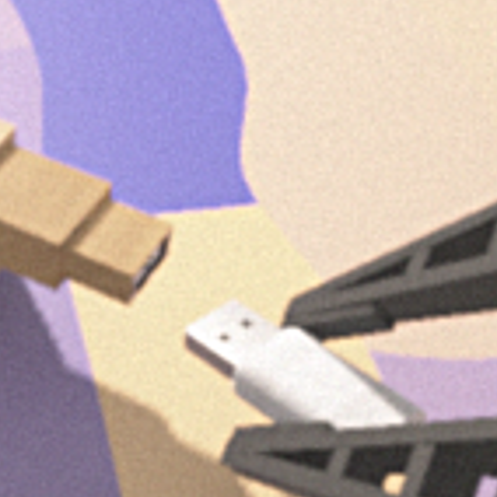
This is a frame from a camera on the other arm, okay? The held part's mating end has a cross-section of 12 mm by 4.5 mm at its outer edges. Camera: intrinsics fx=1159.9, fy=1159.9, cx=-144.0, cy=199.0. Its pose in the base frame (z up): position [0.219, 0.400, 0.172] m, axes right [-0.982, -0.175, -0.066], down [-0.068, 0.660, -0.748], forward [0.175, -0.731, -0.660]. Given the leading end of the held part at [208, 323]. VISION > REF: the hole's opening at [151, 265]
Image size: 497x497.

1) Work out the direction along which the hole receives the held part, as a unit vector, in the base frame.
[0.89, -0.45, 0.00]
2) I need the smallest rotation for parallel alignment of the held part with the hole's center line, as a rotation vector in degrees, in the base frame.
[-3, -5, 18]
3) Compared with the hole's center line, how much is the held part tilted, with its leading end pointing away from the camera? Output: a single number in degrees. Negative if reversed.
17
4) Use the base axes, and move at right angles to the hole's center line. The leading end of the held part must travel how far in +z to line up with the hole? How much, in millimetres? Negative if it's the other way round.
6.1
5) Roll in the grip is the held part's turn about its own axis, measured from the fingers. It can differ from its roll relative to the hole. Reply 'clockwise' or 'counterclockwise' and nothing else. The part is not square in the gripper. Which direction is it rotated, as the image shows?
clockwise
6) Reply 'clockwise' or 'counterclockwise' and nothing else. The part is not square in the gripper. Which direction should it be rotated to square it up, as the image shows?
counterclockwise
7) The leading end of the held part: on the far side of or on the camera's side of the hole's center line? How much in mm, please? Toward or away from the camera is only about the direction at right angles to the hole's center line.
Can't tell exactly from this view: probably between 2.0 mm to the far side and 12.0 mm to the far side. I'd look again from closer, or from another side.
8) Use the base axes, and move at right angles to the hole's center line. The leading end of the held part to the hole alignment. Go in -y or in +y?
-y
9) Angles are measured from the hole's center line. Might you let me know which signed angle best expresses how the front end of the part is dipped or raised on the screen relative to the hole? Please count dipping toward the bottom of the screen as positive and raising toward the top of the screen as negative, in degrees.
-9°
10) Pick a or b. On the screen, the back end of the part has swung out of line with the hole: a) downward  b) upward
a
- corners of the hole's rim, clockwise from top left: [169, 233], [166, 254], [133, 297], [136, 276]
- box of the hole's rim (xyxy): [133, 233, 169, 297]
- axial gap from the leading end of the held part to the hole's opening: 12.0 mm
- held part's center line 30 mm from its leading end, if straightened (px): [386, 400]
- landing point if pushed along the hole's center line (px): [144, 295]
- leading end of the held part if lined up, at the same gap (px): [217, 292]
